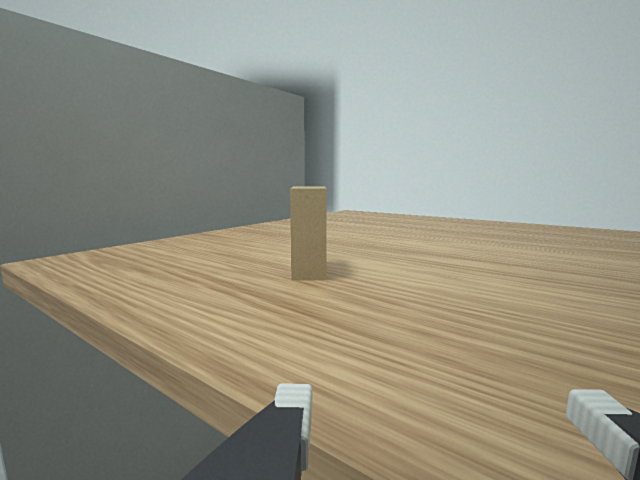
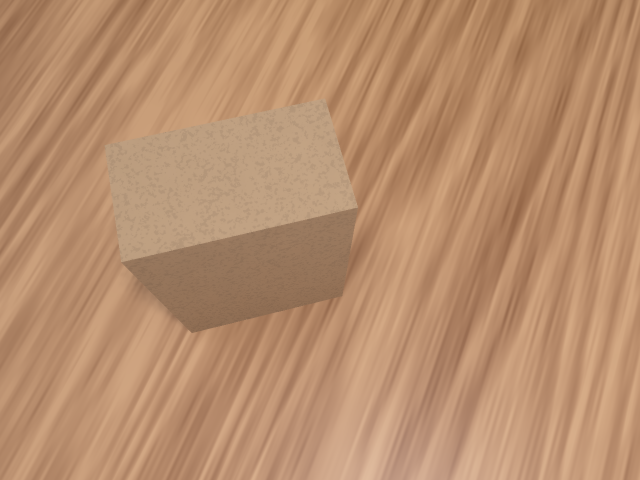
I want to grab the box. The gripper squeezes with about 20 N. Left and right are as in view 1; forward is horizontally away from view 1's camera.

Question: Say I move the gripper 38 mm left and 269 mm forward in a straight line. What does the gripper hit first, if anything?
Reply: Nothing
